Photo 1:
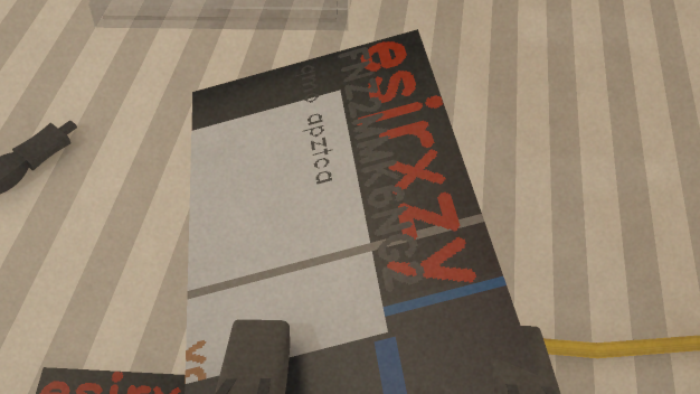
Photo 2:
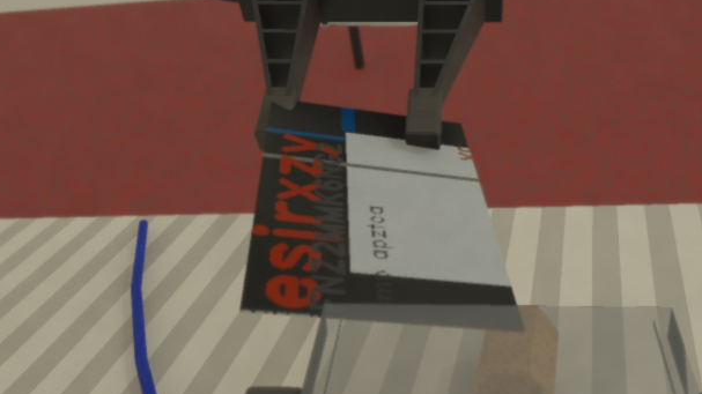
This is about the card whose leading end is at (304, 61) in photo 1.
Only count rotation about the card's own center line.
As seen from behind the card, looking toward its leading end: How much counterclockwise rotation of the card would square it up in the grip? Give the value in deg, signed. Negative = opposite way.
-13

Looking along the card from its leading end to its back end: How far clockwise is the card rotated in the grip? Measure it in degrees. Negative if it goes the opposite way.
13

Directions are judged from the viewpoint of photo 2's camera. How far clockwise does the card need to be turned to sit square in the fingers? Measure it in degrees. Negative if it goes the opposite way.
-13
